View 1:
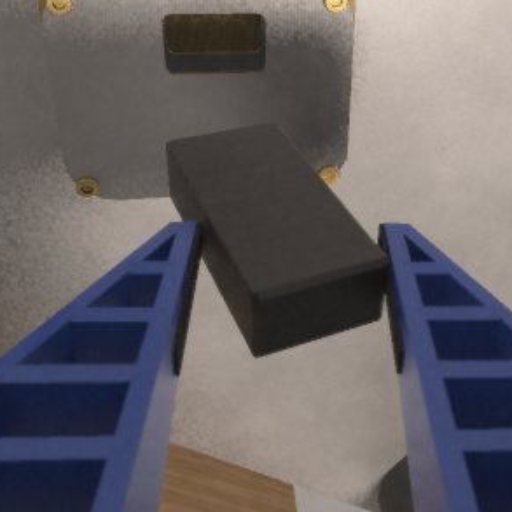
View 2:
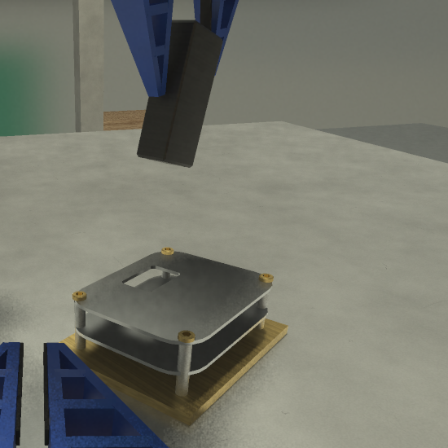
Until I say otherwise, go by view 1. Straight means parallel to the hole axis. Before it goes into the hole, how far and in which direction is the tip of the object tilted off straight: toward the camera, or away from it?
2° toward the camera

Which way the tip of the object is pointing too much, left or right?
It points too much to the left.

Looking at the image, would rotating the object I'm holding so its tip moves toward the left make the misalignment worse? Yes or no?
Yes

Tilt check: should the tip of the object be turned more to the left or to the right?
right

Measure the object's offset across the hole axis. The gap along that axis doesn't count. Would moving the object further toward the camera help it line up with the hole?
Yes

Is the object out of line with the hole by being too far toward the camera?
No
